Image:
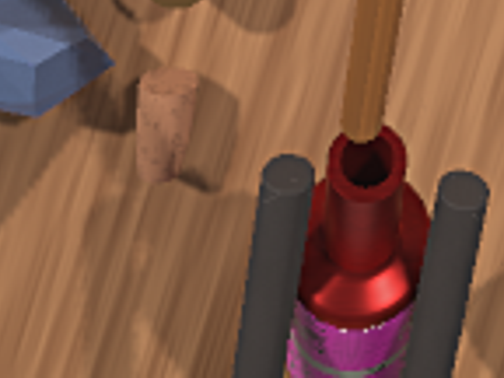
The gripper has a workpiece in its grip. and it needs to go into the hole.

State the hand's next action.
Swing the workpiece's back end 2° left, pivoting on its tip. Shift the workpiece 1.8 mm right and 1.3 mm to the far side. Then push it straight in.

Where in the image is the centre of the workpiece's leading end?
(361, 120)

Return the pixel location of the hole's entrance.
(367, 159)

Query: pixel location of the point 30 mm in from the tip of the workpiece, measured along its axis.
(375, 34)

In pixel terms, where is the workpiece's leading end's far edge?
(363, 99)

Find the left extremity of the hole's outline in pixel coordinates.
(340, 158)

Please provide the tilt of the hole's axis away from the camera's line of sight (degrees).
26°

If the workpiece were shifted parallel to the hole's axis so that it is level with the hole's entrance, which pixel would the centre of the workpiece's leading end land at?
(357, 166)

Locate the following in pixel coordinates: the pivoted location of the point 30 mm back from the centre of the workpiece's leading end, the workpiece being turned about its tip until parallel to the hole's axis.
(368, 33)
